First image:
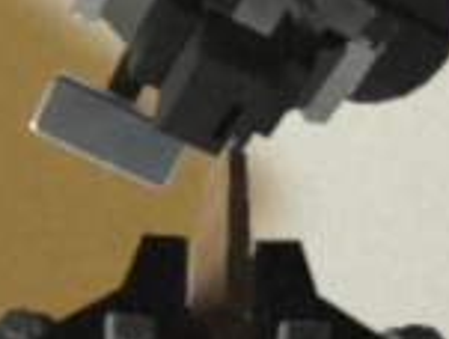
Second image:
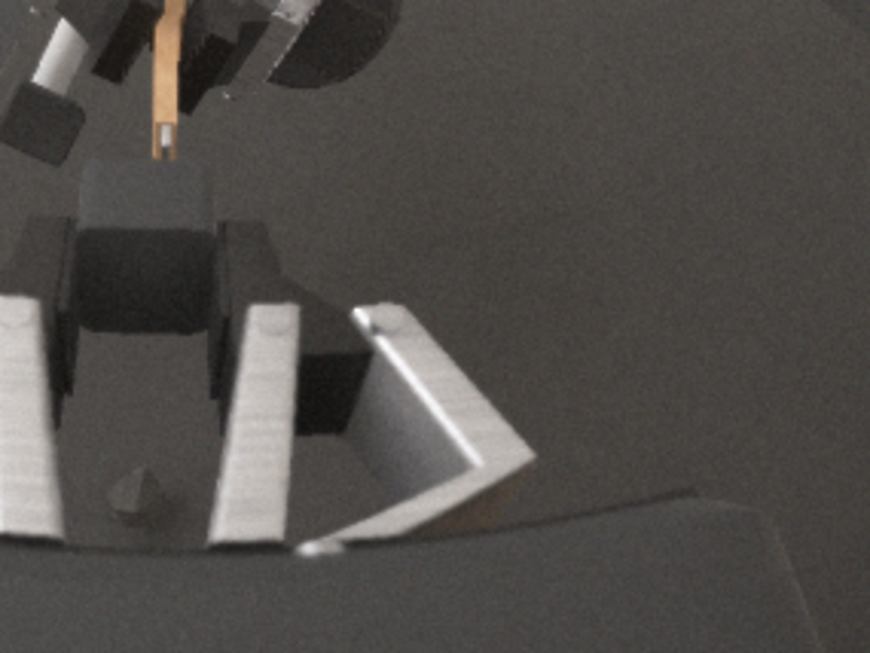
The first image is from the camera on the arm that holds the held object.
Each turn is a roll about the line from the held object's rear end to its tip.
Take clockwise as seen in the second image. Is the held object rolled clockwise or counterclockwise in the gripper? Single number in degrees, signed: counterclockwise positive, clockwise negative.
26
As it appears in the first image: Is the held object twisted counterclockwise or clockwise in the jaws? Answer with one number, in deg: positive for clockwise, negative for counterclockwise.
26
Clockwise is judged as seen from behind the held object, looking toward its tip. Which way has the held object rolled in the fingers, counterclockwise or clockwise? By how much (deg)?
26 degrees clockwise
